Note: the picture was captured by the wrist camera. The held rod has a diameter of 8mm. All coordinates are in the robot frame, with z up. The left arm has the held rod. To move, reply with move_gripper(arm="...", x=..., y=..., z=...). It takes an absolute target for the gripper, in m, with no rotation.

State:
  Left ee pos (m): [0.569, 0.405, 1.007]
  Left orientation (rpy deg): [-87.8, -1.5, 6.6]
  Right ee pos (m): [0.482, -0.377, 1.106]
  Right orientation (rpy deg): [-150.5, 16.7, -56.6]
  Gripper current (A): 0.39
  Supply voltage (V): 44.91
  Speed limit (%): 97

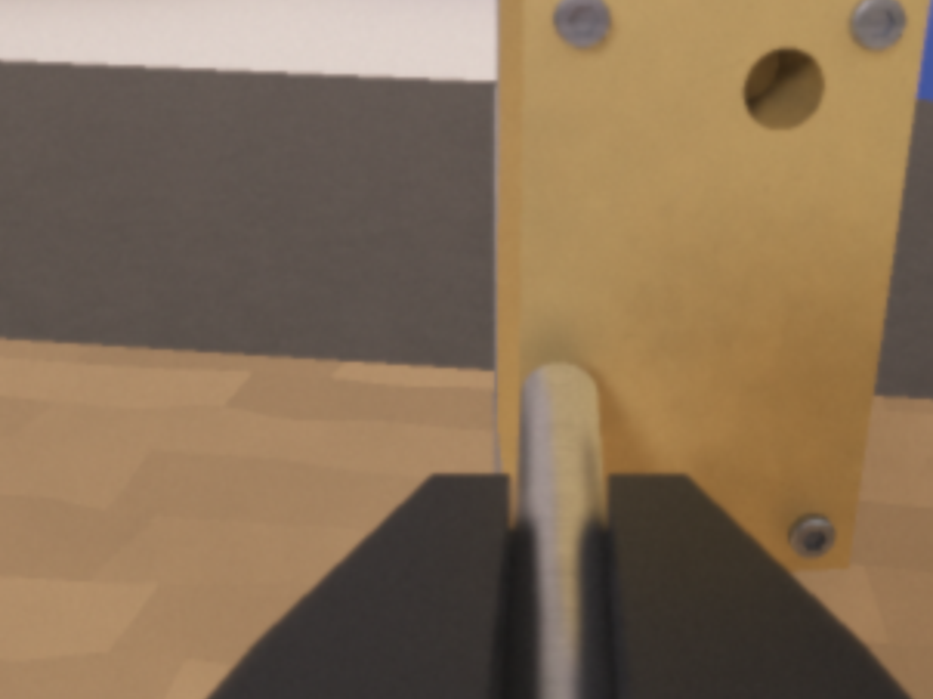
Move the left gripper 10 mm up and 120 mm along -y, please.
move_gripper(arm="left", x=0.569, y=0.285, z=1.017)
